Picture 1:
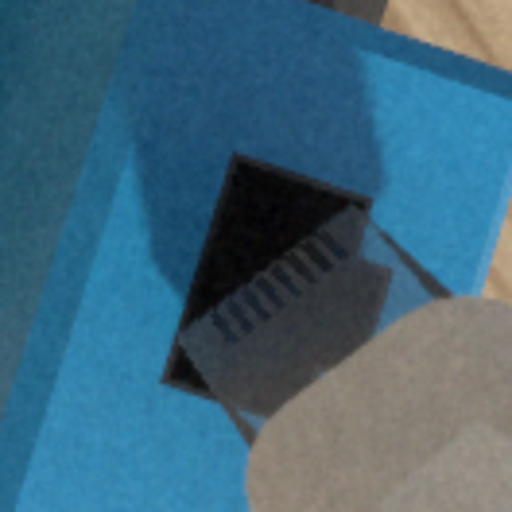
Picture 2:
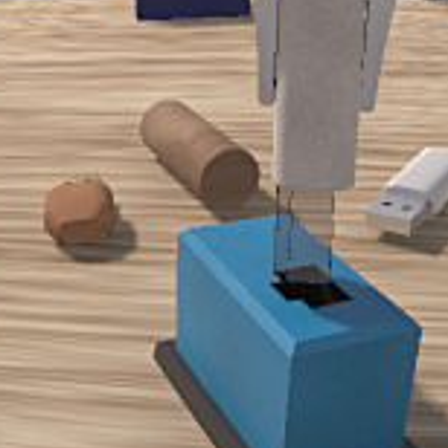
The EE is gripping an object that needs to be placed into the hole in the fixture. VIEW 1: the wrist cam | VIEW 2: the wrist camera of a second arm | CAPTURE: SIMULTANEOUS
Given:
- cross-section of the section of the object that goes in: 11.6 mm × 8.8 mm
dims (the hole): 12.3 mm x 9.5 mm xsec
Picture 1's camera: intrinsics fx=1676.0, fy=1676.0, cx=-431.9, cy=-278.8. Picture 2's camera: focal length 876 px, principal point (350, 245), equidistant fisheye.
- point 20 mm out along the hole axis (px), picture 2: (324, 170)
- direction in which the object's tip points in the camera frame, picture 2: [-0.06, 0.95, 0.30]
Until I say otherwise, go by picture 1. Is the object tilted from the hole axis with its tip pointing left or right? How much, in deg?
4.5° right
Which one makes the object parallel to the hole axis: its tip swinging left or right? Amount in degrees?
4.5° left
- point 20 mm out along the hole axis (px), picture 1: (470, 429)
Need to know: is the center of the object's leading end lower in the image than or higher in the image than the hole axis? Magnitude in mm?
0 mm
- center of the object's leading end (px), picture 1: (301, 315)
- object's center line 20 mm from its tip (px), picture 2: (315, 148)
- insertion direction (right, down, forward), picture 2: [-0.10, 0.90, 0.43]
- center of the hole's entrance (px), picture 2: (312, 285)
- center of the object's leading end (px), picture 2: (309, 270)
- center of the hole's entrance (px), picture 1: (267, 290)
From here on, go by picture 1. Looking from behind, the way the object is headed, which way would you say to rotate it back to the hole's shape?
Counterclockwise.
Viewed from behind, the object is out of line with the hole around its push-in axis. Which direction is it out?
Clockwise
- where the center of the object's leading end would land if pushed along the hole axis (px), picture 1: (278, 299)
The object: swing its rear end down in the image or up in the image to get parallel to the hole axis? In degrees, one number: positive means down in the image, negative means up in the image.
-7.1
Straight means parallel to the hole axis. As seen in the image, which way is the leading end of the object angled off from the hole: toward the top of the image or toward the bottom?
top
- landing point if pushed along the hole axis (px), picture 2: (307, 285)
